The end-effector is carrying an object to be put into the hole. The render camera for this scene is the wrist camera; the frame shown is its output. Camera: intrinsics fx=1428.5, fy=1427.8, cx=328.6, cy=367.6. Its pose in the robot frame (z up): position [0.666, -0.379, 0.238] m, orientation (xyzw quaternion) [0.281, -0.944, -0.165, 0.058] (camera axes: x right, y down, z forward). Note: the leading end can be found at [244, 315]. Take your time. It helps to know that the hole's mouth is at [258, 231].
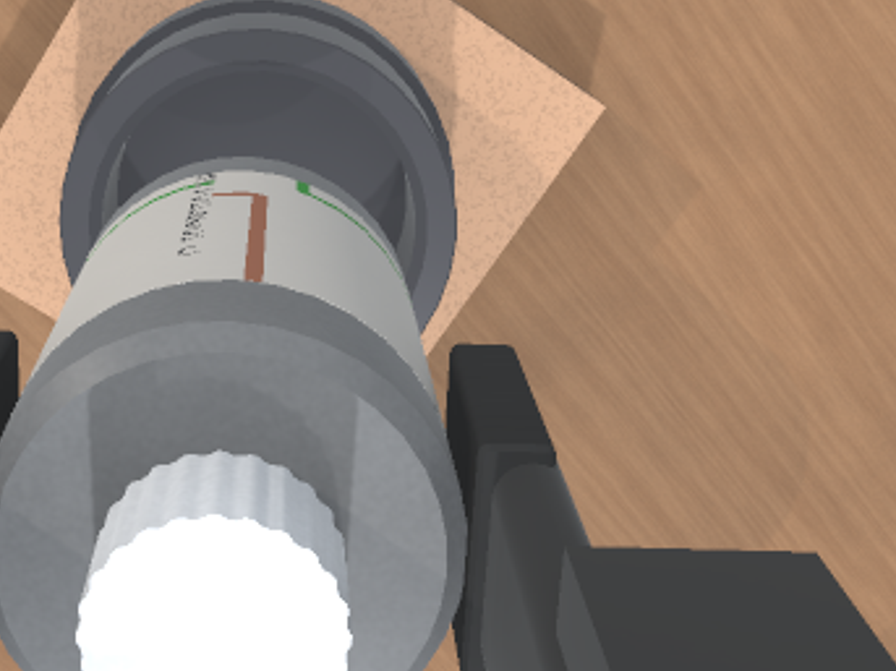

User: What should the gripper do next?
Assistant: It's lined up and straight, so slide it straight in.
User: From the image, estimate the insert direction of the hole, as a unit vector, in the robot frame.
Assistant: [0.00, 0.00, -1.00]
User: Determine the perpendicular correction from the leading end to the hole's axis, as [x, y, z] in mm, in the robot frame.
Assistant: [-0.7, 0.0, 0.0]
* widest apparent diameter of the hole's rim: 316 px
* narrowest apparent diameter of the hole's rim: 304 px
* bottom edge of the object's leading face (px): [247, 451]
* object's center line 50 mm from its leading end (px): [229, 473]
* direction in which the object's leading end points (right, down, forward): [-0.03, -0.35, 0.94]
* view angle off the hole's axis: 15°
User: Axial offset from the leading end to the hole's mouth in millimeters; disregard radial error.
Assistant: Hard to tell from nearly end-on: about 25 to 49 mm. A side view would help.
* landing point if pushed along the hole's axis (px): [255, 229]
